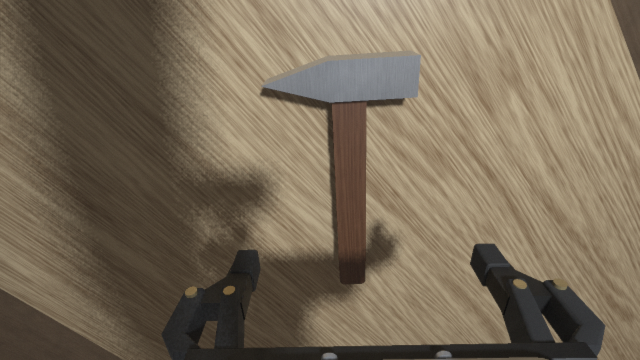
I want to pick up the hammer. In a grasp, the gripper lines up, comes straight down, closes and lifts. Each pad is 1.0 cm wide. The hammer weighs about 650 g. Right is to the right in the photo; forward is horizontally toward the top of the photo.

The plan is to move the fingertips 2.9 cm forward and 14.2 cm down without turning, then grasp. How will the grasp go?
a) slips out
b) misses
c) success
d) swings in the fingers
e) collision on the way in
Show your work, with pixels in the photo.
Open fingertips: [287, 114] and [408, 109]
Their height above the table: 0.7 cm
Way in: clear.
The fingers overlap it by 1.5 cm from their tips.
Width at the pads: 2.5 cm
Once gripped, the pads press on it head-on.
Weight: about 650 g
Center of mass: [352, 91], 1.8 cm horizontally from the middle of where it's gripped
The pads can hold that.
Answer: c

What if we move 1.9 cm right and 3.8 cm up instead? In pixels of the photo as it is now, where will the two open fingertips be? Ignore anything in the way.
[292, 330] and [565, 325]

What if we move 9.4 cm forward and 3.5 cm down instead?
[255, 36] and [485, 26]

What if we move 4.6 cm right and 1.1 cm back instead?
[355, 277] and [563, 272]

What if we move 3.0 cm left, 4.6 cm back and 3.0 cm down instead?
[225, 284] and [385, 280]
